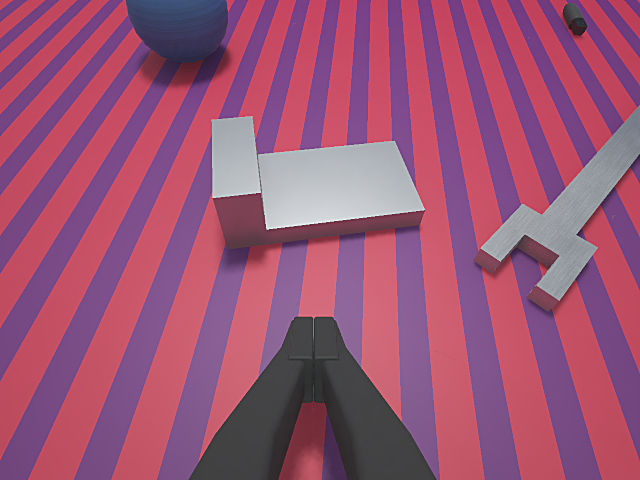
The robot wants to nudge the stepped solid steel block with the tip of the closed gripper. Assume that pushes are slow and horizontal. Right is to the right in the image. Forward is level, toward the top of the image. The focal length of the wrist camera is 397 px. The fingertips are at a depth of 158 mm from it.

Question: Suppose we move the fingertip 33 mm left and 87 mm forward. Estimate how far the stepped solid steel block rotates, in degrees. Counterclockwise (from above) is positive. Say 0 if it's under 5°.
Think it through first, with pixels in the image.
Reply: The push goes from (313, 334) to (252, 178).
In the image, it goes mostly up.
The center of mass is at (295, 185). Projected to the push's height, it's at (295, 192).
The push's line passes left of the center of mass.
Pushing up, left of the center of mass, turns it clockwise.
Answer: -39

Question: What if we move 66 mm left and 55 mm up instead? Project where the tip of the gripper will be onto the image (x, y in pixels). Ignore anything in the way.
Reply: (83, 253)

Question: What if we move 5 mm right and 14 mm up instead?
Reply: (326, 318)

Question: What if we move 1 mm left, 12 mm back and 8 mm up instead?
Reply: (309, 357)

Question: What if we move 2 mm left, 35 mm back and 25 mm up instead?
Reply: (307, 412)
